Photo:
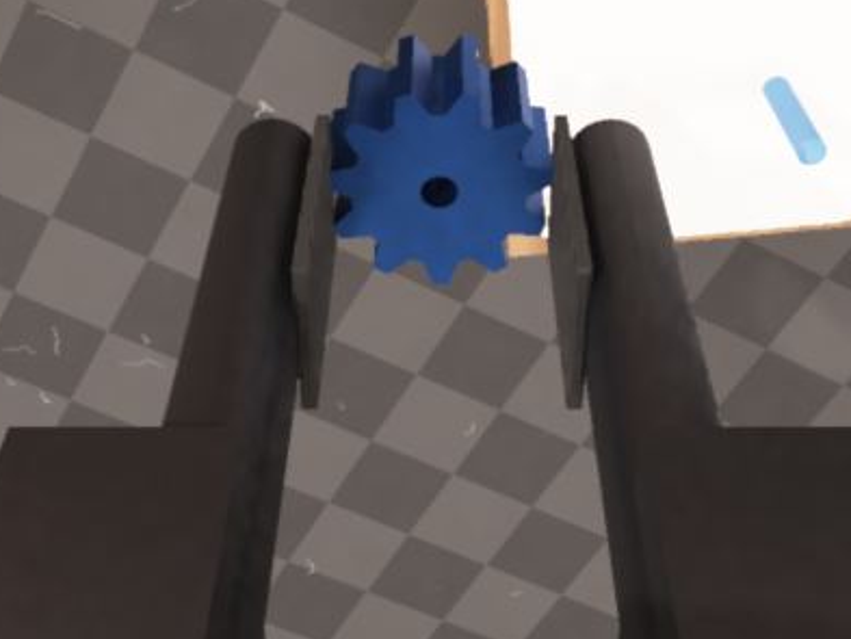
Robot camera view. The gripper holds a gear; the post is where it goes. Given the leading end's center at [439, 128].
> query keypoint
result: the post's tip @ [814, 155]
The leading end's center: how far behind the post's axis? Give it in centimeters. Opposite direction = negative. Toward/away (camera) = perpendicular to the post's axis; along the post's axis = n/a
-3.03
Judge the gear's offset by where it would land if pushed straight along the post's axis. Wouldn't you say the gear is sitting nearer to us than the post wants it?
Yes
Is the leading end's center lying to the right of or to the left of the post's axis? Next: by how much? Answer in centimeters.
Left, 5.42 cm
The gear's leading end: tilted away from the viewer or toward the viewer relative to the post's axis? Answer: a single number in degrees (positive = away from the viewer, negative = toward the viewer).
-3
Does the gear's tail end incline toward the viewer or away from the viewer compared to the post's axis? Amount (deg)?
Away, 3°
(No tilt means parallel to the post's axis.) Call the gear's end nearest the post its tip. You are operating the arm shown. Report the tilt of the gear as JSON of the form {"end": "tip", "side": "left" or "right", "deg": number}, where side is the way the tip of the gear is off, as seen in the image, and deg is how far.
{"end": "tip", "side": "right", "deg": 2}
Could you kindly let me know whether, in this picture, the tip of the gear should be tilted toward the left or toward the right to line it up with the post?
The tip should be tilted toward the left.
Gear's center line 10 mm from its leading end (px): [439, 163]
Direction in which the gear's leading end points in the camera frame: [0.00, -0.52, 0.85]
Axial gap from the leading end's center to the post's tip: 0.99 cm
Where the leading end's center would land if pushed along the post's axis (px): [438, 98]
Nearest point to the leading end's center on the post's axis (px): [831, 186]
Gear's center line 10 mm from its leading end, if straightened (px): [440, 160]
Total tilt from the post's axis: 4°
